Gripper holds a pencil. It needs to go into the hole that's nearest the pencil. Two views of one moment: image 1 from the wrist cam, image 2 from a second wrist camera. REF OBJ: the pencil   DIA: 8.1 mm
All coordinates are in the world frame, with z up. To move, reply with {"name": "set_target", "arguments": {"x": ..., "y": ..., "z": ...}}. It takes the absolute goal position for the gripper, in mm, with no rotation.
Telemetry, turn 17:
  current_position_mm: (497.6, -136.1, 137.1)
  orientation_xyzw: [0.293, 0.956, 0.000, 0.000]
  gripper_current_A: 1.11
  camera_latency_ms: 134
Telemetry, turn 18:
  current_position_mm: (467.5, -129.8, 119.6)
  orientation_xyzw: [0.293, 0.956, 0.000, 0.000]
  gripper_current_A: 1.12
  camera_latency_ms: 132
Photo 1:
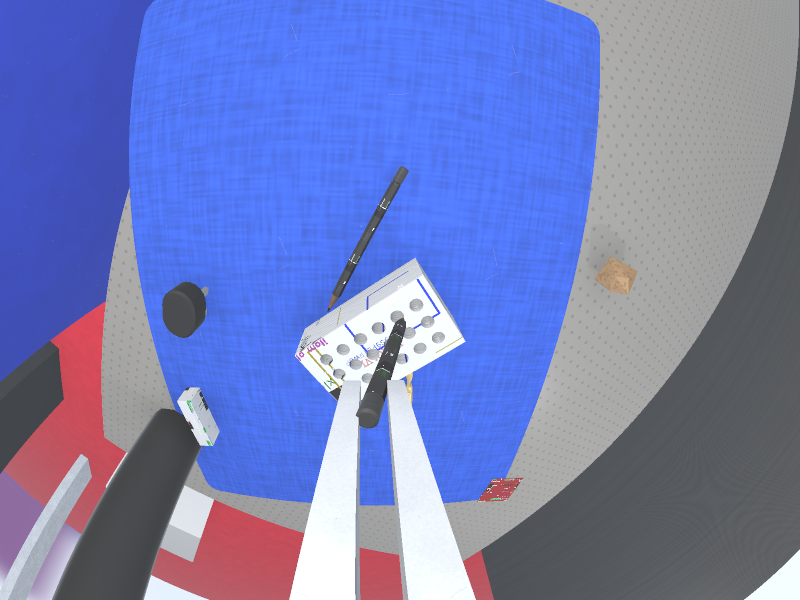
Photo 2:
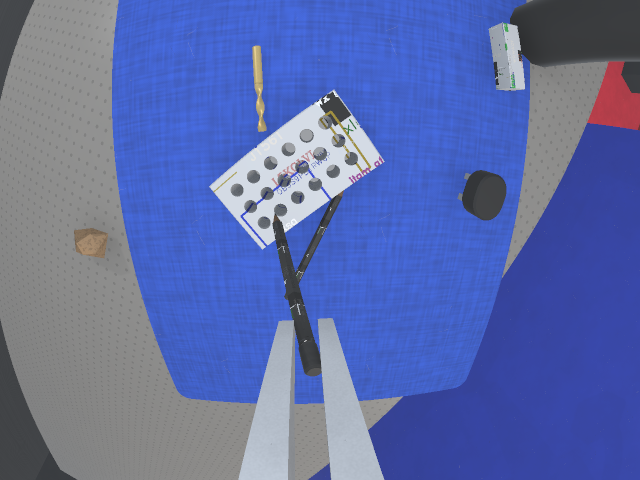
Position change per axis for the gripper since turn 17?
(-30.1, 6.3, -17.5)

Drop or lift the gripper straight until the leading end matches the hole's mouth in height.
{"name": "set_target", "arguments": {"x": 467.5, "y": -129.8, "z": 114.7}}

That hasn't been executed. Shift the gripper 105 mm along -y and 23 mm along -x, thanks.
{"name": "set_target", "arguments": {"x": 444.5, "y": -234.8, "z": 119.6}}
